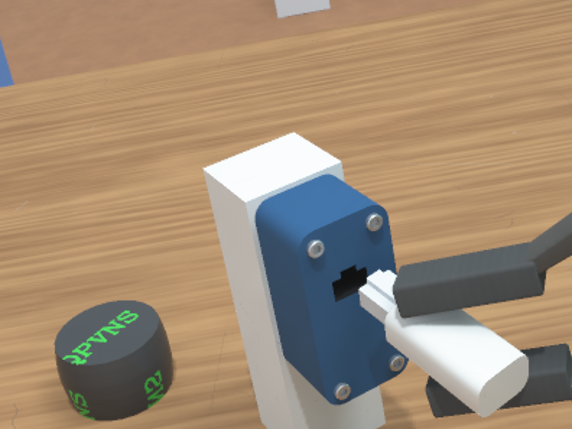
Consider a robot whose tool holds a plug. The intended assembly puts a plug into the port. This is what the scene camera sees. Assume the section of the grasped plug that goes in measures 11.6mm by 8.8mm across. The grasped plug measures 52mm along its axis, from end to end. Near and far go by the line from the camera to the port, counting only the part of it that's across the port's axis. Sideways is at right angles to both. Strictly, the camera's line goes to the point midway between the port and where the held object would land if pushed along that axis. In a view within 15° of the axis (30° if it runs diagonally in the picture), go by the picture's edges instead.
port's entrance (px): (350, 284)
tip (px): (374, 287)
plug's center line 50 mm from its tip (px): (498, 382)
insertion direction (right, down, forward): [-0.49, -0.29, 0.82]
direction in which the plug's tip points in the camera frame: [-0.60, -0.39, 0.70]
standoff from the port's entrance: 7.3 mm
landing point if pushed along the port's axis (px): (360, 277)
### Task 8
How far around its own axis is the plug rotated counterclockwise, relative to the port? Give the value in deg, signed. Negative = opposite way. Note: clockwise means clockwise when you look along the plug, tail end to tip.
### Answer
3
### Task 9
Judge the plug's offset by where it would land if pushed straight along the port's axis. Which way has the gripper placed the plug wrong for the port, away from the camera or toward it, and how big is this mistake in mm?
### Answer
Away from the camera, 1.4 mm.
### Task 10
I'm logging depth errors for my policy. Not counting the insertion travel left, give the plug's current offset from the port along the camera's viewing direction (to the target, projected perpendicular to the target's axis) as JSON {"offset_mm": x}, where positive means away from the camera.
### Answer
{"offset_mm": 1.4}
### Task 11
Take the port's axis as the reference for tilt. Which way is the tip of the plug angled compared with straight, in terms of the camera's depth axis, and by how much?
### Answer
Toward the camera, 11°
